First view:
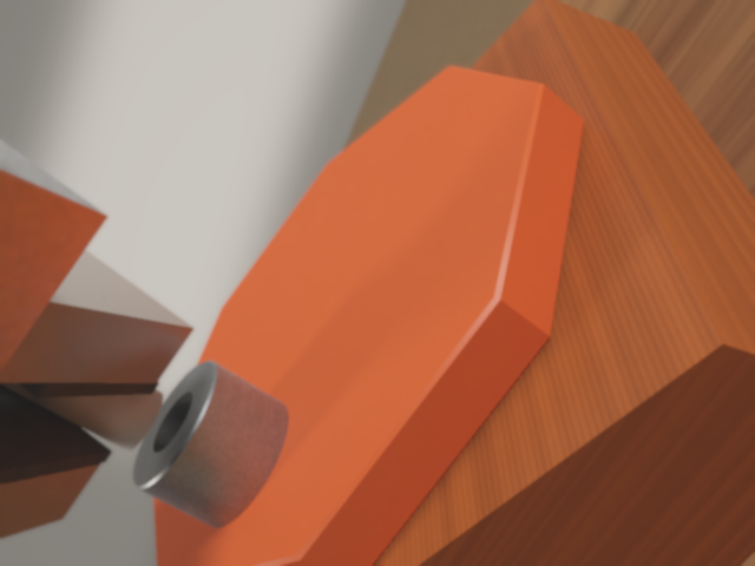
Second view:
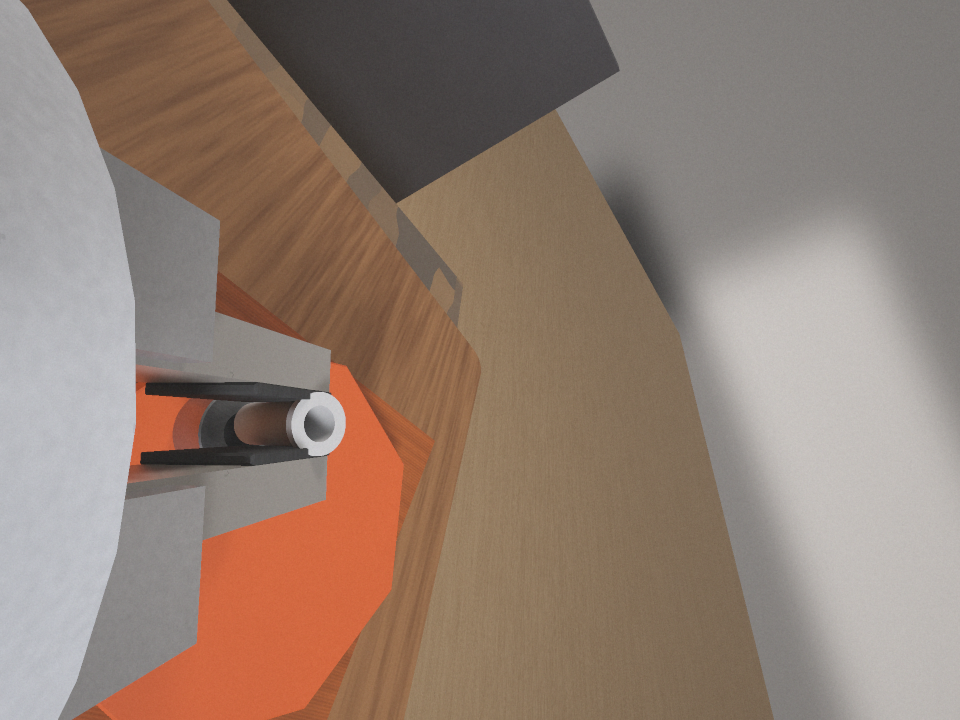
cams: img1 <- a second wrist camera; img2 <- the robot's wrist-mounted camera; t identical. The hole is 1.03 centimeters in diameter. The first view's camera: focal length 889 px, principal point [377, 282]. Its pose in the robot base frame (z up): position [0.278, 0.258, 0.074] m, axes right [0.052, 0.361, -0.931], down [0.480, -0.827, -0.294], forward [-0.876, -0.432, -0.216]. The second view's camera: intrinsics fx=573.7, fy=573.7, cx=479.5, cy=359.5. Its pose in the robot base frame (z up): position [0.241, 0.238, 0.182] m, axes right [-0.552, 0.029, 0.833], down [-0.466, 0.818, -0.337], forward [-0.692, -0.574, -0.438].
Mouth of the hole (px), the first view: [172, 421]
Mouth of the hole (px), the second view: [244, 432]

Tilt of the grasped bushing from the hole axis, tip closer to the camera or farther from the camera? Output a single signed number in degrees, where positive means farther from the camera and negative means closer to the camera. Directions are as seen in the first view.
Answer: 0
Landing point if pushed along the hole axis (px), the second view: [246, 423]
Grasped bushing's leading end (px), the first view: [144, 421]
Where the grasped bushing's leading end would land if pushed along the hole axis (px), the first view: [164, 432]
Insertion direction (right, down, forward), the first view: [0.76, 0.53, 0.38]
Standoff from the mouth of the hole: 3.6 mm
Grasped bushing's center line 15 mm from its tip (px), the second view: [289, 423]
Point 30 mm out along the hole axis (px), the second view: [318, 434]
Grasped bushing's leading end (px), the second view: [253, 423]

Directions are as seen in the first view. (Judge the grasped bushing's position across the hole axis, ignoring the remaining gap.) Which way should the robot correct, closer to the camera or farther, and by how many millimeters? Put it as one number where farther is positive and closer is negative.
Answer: -0.8 mm

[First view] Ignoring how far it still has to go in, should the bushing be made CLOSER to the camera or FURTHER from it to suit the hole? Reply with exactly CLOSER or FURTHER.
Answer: CLOSER
